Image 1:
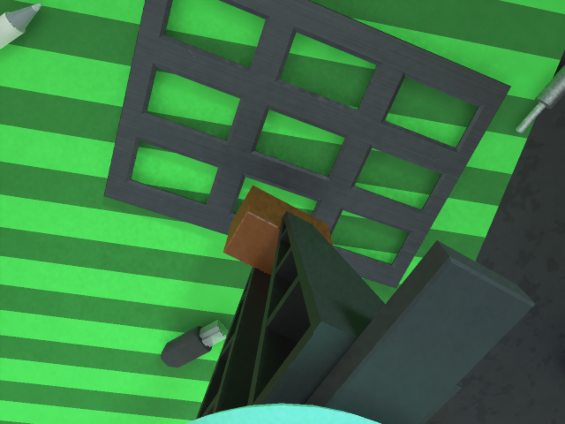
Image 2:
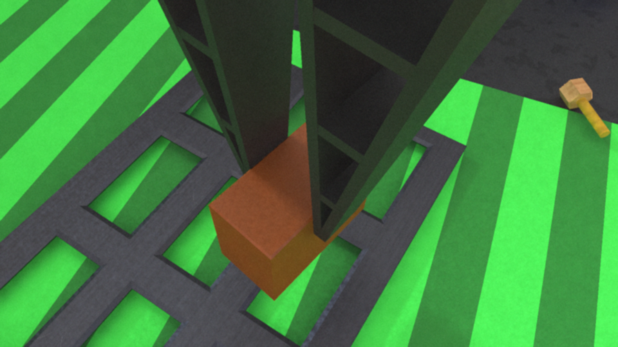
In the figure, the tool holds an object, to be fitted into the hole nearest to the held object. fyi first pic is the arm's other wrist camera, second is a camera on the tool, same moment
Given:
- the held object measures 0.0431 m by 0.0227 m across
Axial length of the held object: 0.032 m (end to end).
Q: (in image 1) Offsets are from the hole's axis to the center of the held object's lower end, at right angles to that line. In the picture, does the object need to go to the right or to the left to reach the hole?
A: It needs to go to the left.
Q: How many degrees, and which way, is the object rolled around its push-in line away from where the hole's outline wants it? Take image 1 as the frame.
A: 9° clockwise.
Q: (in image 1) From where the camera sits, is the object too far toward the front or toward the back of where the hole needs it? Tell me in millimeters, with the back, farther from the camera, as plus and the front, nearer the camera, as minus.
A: -5 mm
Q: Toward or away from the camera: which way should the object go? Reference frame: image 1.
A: Away from the camera
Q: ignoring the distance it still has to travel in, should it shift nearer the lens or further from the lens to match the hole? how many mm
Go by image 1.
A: further from the lens, 5 mm
